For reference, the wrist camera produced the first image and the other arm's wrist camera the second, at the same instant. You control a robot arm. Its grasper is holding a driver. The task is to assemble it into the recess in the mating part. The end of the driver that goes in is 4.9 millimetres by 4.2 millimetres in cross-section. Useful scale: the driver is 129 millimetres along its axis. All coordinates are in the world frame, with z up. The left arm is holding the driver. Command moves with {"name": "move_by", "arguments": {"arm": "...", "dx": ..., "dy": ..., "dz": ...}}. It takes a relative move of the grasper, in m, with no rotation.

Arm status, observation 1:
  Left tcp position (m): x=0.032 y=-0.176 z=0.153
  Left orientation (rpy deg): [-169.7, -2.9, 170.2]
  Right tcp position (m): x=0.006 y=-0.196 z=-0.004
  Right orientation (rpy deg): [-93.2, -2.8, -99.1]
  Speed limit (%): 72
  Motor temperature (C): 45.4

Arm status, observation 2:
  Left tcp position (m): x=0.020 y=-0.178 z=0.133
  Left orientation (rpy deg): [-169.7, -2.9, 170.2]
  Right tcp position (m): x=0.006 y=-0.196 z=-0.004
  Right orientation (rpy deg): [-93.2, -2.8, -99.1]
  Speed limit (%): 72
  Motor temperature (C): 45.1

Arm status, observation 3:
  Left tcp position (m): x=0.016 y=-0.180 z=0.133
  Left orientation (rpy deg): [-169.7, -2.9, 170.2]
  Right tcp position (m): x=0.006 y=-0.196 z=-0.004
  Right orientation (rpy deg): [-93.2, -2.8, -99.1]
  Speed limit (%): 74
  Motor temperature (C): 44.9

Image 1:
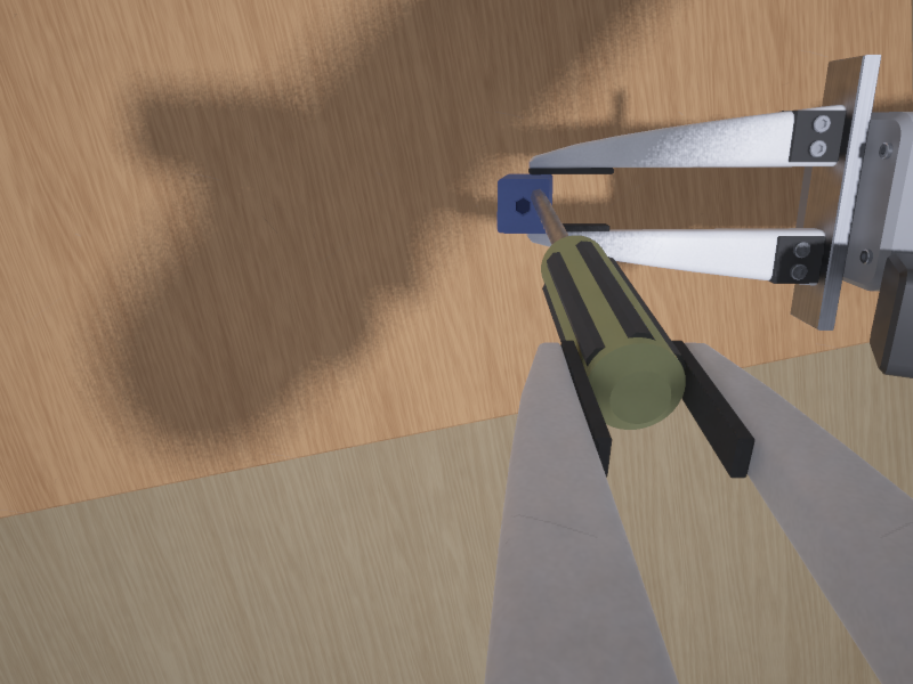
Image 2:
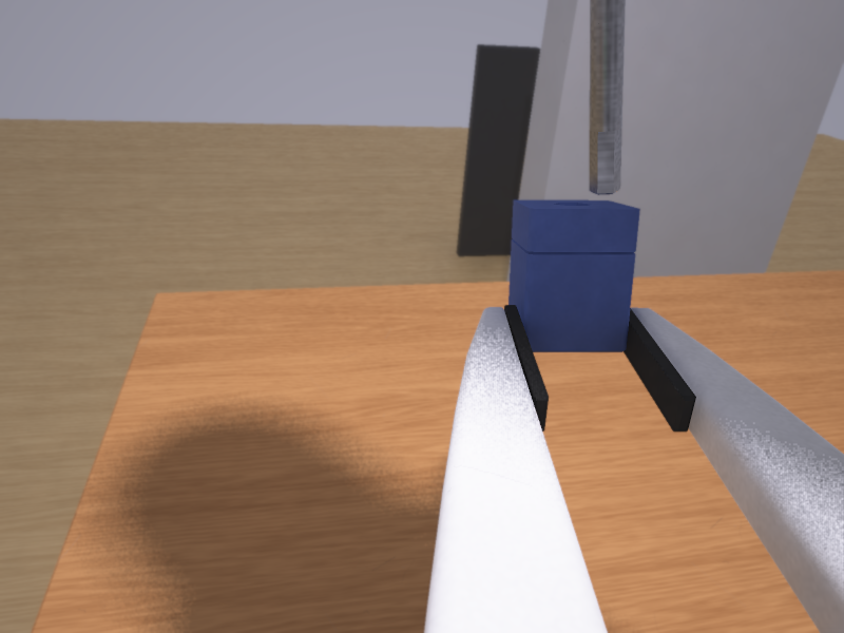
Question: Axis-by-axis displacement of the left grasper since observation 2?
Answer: x=-0.004 y=-0.002 z=0.000
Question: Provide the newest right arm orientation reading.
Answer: [-93.2, -2.8, -99.1]
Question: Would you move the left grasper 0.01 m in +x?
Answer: {"name": "move_by", "arguments": {"arm": "left", "dx": 0.010, "dy": 0.000, "dz": 0.000}}
